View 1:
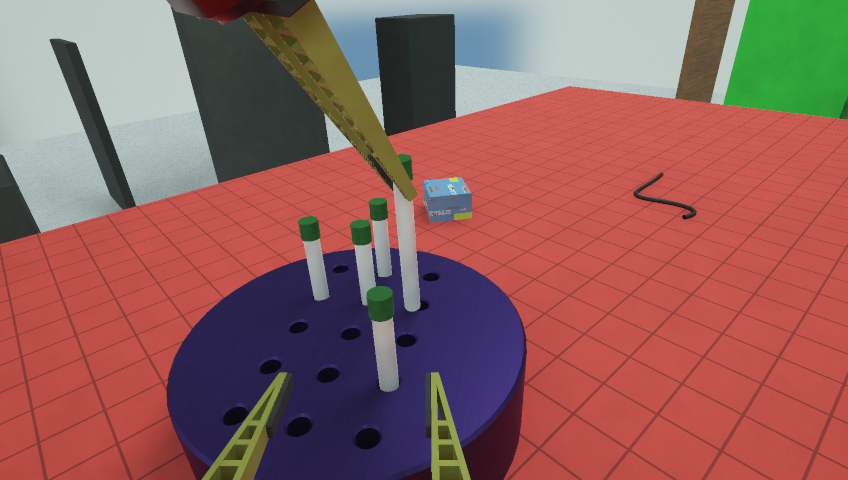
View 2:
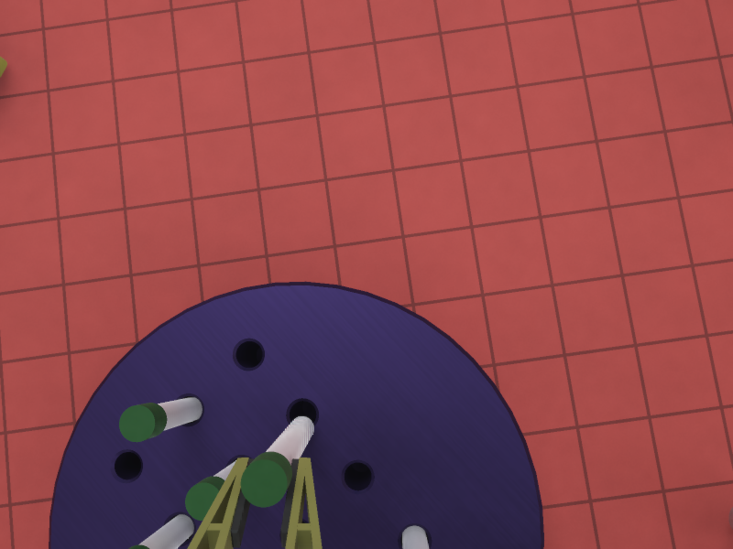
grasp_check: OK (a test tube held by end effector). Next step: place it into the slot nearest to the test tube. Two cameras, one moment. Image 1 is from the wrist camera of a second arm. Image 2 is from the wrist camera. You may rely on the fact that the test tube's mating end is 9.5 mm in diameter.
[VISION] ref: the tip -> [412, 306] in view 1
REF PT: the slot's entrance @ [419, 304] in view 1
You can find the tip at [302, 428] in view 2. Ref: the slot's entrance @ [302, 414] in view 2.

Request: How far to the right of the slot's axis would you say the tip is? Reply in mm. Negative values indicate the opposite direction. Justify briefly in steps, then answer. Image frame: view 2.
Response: Tip at [302, 428], slot at [302, 414]
Gap along the axis ≈ 0.3 mm
Pushed straight in, it lands at [302, 428]
Its miss has a component of 0.0 px to the left
Scale that way ≈ 2.54 px/mm
Offset = 0.0 / 2.54 = 0.0 mm
Answer: 0.0

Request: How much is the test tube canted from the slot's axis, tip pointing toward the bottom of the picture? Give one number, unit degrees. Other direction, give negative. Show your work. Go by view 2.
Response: Tip at [302, 428]
50 mm back along its center line: [286, 451]
If it were straight, that would be at [281, 445]
The difference has a component of 5.4 px toward the bottom of the picture
At about 3.26 px/mm, that's 5.4 / 3.26 = 1.7 mm
Its back end leans asin(1.7 / 50) = 2° that way, so its tip points toward the top of the picture
Answer: -2

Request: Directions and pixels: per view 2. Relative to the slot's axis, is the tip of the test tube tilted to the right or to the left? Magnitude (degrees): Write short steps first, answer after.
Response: Tip at [302, 428]
50 mm back along its center line: [286, 451]
If it were straight, that would be at [281, 445]
The difference has a component of 5.0 px to the right
At about 3.17 px/mm, that's 5.0 / 3.17 = 1.6 mm
Its back end leans asin(1.6 / 50) = 2° that way, so its tip points to the left
Answer: 2 deg left

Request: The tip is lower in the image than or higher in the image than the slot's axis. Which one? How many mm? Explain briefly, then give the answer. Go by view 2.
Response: Tip at [302, 428], slot at [302, 414]
Gap along the axis ≈ 0.3 mm
Pushed straight in, it lands at [302, 428]
Its miss has a component of 13.2 px toward the bottom of the picture
Scale that way ≈ 2.6 px/mm
Offset = 13.2 / 2.6 = 5.1 mm
Answer: 5.1 mm lower
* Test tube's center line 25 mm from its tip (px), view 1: [409, 272]
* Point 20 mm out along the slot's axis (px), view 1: [418, 276]
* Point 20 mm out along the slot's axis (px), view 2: [295, 419]
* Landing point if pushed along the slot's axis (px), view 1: [412, 307]
